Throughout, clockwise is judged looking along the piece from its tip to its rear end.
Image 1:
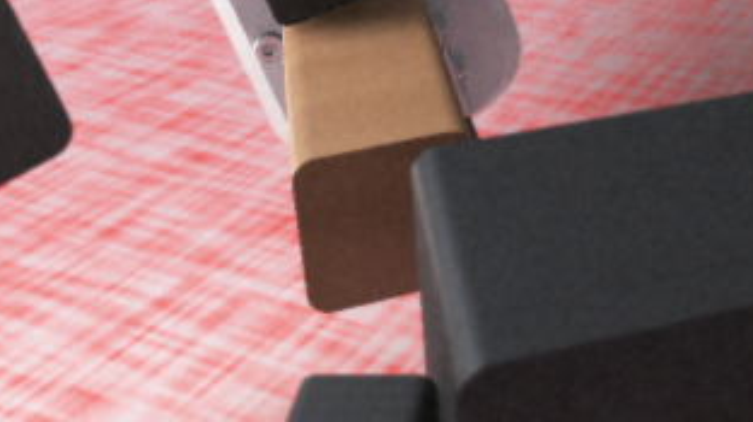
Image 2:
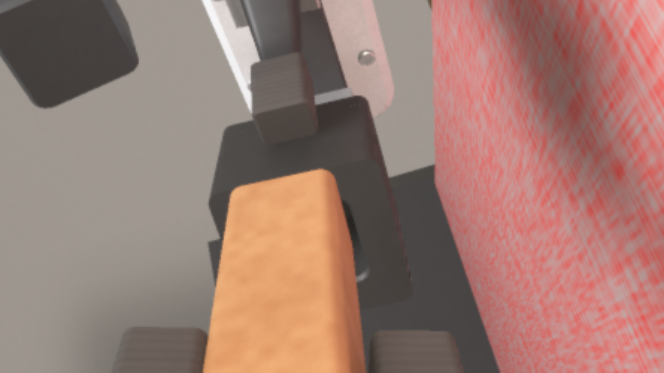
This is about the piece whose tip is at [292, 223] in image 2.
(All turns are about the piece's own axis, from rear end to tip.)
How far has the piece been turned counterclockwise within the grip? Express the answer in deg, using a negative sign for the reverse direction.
-15
